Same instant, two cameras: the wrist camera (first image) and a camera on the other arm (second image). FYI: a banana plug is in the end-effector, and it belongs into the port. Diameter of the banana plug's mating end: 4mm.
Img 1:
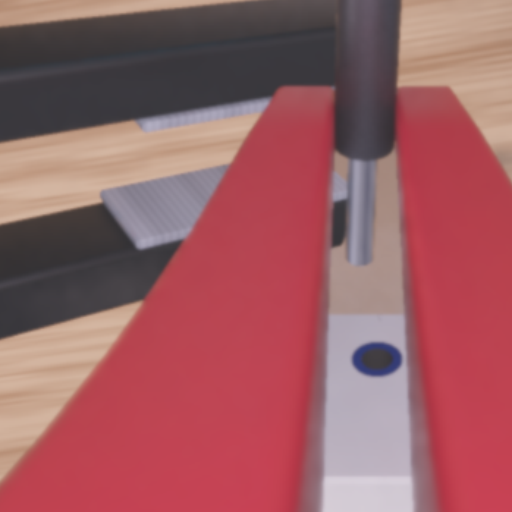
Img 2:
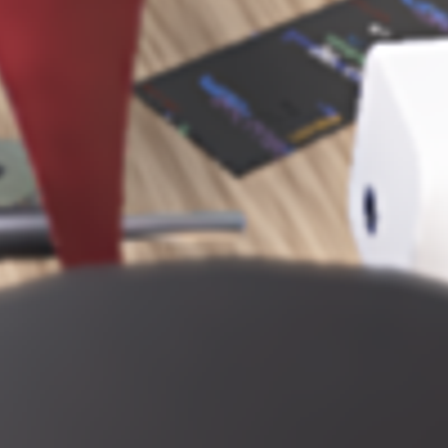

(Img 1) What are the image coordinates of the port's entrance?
[377, 359]
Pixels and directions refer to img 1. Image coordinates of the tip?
[359, 260]
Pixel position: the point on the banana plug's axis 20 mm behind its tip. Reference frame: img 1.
[364, 131]
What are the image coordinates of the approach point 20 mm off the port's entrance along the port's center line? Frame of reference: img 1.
[376, 244]
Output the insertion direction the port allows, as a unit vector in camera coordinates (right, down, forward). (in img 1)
[-0.01, 0.89, 0.46]
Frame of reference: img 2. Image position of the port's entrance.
[370, 210]
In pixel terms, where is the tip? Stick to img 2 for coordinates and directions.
[244, 223]
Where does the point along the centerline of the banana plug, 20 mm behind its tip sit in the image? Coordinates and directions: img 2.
[99, 230]
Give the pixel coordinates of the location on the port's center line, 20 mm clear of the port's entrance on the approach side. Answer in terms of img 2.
[232, 222]
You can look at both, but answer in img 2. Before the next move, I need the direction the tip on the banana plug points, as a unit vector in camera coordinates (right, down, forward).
[0.99, -0.05, 0.09]
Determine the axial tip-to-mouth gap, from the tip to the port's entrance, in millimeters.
19
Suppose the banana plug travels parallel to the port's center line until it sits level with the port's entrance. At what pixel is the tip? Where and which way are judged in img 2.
[375, 213]
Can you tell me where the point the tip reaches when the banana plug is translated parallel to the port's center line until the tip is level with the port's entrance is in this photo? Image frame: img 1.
[360, 366]
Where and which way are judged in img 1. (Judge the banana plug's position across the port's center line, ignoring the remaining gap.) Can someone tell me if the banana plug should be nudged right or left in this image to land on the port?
It should be nudged right.
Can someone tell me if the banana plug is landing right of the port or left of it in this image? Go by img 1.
It's landing left of it.
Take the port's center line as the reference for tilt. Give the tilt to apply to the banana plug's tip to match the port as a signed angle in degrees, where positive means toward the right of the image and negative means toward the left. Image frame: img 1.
+2°
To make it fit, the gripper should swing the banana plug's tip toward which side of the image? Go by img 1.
Right
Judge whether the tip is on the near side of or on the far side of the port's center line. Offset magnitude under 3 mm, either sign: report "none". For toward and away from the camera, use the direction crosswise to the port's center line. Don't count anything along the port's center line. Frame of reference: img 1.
none
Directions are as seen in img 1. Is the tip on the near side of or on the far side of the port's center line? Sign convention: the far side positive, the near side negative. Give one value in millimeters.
-1
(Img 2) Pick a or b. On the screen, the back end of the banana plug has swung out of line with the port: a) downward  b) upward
b
